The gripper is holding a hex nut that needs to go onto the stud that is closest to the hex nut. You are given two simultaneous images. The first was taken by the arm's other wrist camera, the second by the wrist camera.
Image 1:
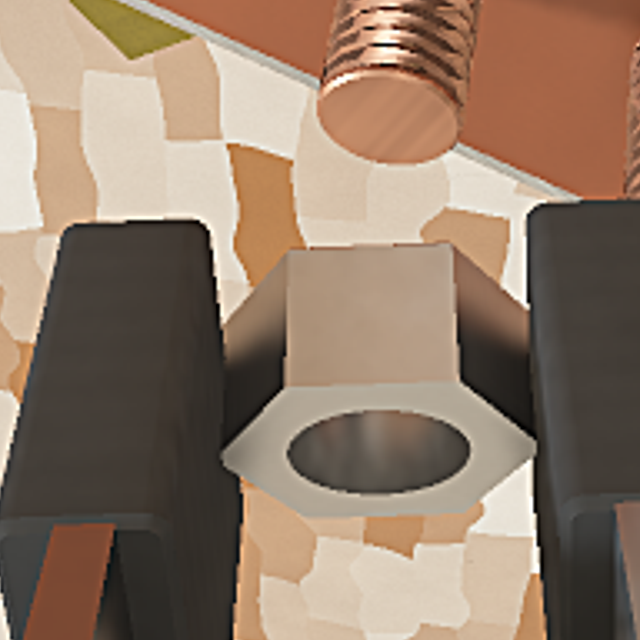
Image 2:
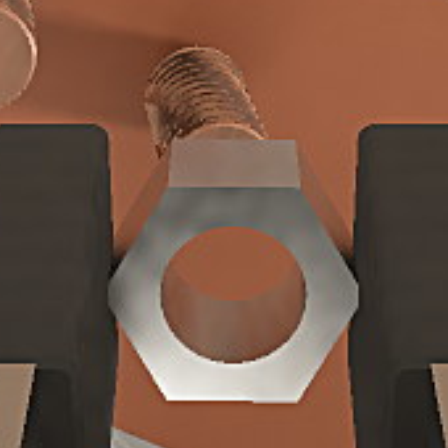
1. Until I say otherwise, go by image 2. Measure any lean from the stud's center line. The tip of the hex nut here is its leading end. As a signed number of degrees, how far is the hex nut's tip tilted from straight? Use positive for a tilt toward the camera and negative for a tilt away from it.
-6°

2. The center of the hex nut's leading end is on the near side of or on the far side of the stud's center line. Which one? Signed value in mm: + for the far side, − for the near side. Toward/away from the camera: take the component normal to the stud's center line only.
-1.9

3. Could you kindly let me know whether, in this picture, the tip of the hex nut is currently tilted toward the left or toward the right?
The tip is tilted toward the right.

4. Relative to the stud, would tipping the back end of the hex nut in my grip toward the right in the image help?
Yes

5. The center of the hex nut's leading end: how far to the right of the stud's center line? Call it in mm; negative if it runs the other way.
-0.6
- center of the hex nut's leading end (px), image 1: (376, 315)
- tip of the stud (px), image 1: (388, 121)
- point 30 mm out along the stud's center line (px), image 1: (304, 585)
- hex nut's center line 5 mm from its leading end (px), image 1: (378, 394)
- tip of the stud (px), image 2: (221, 175)
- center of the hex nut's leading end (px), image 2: (233, 237)
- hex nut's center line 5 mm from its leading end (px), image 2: (233, 270)
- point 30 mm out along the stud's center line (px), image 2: (292, 397)
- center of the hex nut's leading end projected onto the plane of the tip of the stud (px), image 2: (208, 158)
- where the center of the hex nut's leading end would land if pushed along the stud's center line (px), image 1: (406, 139)
